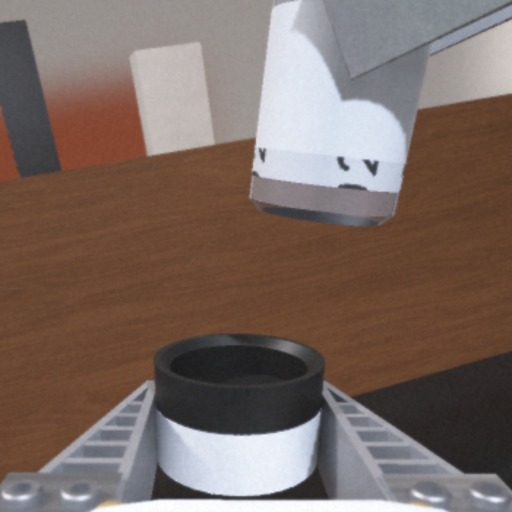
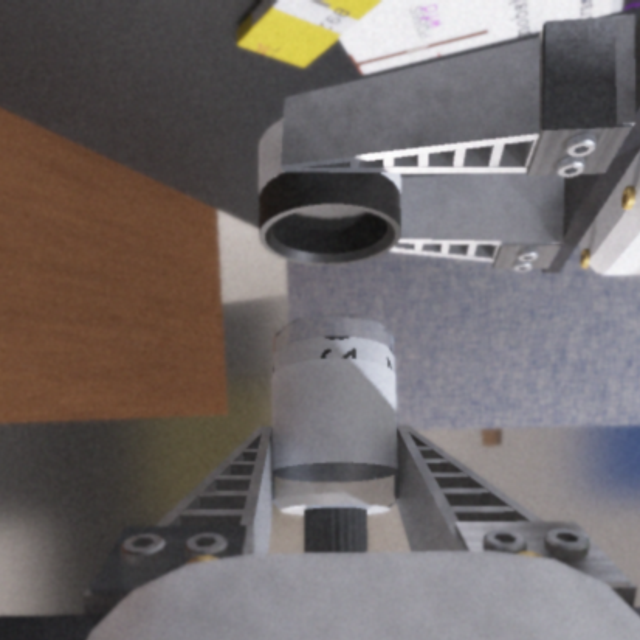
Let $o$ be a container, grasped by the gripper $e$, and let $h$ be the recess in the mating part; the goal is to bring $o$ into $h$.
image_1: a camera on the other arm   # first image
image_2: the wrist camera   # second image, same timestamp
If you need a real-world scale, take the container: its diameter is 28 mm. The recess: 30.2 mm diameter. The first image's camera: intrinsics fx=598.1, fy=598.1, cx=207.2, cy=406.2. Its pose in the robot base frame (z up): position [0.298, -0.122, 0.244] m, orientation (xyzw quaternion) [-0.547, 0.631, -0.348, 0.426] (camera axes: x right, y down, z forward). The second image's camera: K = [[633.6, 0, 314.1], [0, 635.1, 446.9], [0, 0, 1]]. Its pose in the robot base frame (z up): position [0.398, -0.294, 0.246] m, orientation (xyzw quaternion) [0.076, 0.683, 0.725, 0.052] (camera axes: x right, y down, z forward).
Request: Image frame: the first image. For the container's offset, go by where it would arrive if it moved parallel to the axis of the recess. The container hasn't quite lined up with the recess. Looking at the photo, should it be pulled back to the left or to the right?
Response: It should be pulled back to the left.

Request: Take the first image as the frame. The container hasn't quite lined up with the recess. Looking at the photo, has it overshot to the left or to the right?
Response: It has overshot to the right.

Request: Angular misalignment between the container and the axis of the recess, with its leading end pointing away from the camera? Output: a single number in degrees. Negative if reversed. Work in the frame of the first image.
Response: 0

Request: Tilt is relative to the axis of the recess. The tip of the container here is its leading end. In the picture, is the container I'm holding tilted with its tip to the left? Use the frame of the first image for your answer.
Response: Yes

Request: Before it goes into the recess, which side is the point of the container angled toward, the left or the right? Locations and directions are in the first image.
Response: It's angled toward the left.
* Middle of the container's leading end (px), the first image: [319, 216]
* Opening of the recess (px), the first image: [238, 357]
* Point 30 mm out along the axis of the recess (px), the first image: [242, 213]
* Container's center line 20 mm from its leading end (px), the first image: [338, 102]
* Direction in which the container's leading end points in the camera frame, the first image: [-0.10, 0.91, 0.40]
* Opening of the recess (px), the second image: [330, 238]
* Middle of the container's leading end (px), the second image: [332, 333]
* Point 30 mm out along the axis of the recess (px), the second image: [331, 350]
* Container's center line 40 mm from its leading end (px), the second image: [335, 504]
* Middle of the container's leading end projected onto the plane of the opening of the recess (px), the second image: [330, 211]
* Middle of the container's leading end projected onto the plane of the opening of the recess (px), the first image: [308, 360]
